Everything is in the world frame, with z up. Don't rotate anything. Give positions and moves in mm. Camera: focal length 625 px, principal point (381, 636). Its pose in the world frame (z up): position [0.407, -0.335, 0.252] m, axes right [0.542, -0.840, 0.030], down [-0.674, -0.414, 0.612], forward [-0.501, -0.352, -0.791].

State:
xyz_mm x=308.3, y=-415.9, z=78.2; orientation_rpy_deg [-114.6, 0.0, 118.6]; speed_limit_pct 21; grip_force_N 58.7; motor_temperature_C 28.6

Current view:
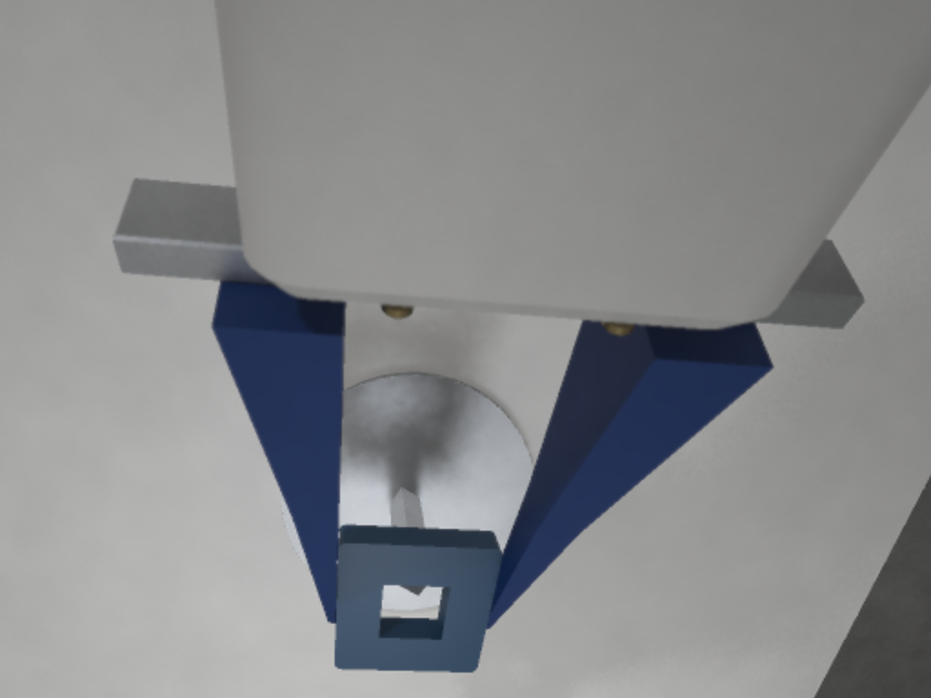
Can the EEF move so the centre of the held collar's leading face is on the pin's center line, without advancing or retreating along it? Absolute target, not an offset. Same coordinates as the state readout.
x=309.1, y=-417.9, z=78.2
